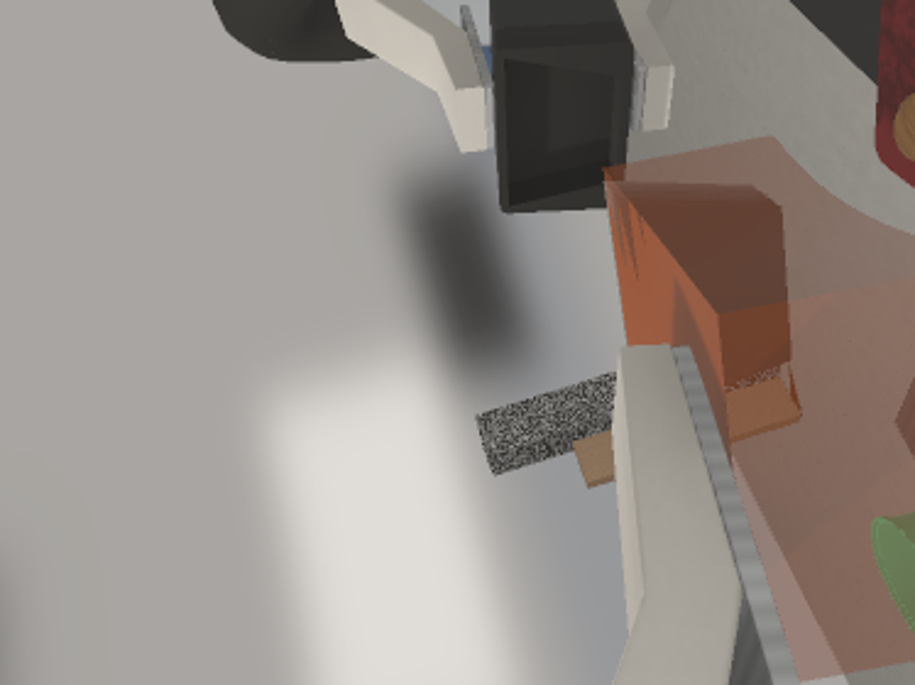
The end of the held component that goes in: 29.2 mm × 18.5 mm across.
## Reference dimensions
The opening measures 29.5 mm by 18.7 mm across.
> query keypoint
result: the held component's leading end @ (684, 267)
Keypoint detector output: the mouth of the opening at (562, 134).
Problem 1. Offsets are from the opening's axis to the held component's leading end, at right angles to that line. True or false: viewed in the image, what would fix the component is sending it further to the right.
False
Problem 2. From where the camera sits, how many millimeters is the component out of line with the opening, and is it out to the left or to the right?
12 mm, to the right
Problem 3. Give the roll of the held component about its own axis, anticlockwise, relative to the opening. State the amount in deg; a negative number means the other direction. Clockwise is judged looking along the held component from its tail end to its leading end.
+7
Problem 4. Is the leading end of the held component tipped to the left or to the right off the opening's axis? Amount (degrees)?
8 degrees left
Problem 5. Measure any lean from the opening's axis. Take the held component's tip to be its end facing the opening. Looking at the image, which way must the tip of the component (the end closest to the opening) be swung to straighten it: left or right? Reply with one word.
right
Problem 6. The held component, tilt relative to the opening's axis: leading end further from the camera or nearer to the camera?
Further
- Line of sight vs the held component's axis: 30 degrees
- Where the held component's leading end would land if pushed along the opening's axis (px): (637, 132)
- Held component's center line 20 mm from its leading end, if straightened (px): (728, 391)
